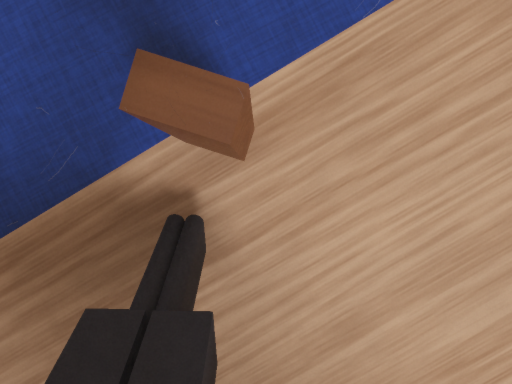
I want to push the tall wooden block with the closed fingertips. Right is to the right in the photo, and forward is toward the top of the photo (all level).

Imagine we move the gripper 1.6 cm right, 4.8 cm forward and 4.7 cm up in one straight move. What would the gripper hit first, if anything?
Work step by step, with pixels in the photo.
Path of the gripper's tip: (187, 233) to (203, 101)
Height above the table: 1.5 cm to 6.3 cm
After 4.0 cm, a finger hits the tall wooden block at (207, 143).
Answer: The tall wooden block
